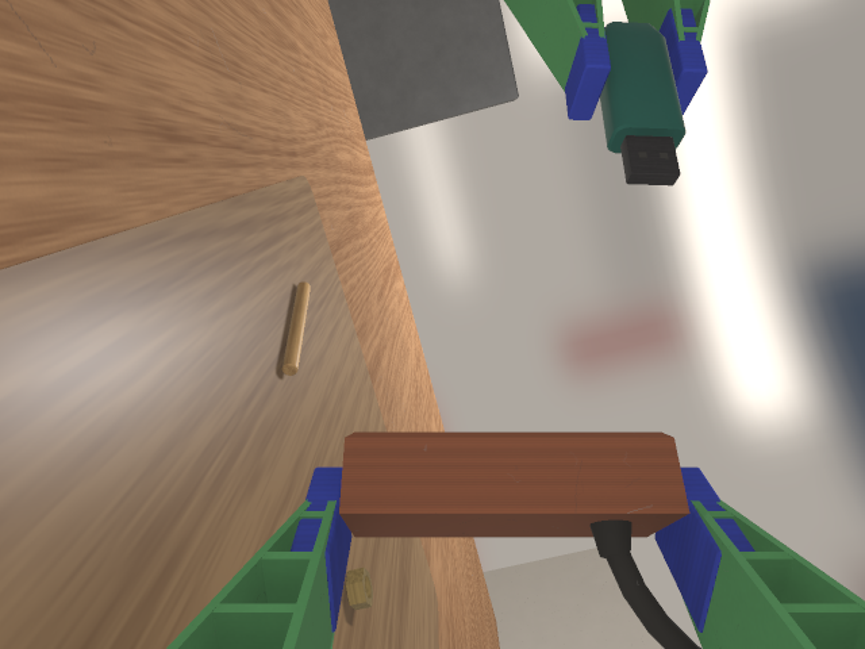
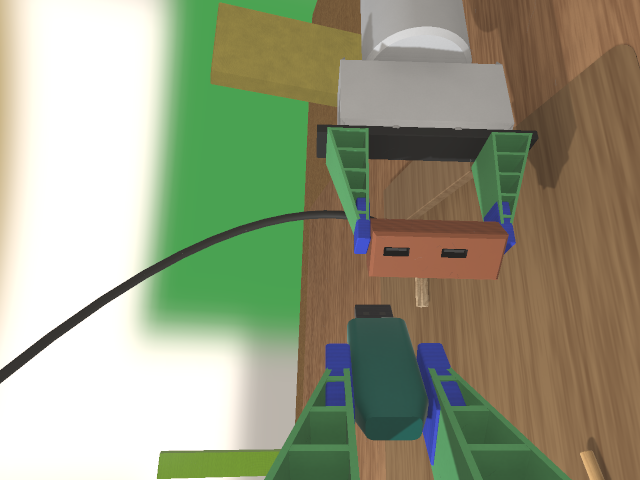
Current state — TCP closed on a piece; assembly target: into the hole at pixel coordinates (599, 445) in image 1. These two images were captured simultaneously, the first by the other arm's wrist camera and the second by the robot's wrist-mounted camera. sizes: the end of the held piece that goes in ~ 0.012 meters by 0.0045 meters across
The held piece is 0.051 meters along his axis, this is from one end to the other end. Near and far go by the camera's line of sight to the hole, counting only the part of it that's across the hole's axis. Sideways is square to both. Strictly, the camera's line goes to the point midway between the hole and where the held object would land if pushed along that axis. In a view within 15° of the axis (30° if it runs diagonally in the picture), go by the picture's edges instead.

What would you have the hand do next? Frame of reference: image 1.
Tilt the piece's rear end 4° away from the viewer, pivoting on its leading end. Turn it 3° clockwise, as seen from its rear end. Move the piece 22 mm to the left and 5 mm away from the viewer. Then push it straight in.
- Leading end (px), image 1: (653, 179)
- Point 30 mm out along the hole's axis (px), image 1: (582, 321)
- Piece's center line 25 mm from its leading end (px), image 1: (639, 103)
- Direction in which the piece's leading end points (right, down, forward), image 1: [-0.01, 0.91, -0.42]
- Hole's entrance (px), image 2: (396, 251)
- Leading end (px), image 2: (372, 309)
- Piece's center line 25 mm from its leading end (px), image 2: (380, 357)
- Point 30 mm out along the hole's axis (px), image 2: (407, 286)
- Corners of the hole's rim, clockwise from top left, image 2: (383, 247), (410, 247), (408, 256), (383, 256)
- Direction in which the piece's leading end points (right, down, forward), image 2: [0.01, -0.40, 0.92]
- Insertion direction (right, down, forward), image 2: [0.01, -0.46, 0.89]
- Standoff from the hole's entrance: 63 mm
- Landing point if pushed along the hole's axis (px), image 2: (358, 228)
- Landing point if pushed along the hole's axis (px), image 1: (712, 425)
